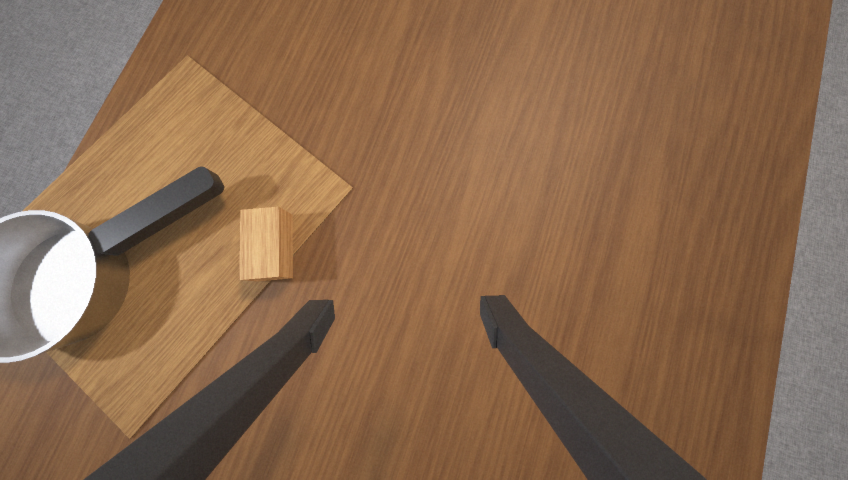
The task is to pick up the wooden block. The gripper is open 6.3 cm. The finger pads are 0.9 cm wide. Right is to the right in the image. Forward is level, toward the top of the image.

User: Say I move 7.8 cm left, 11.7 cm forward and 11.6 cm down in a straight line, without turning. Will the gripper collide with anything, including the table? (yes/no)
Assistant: no
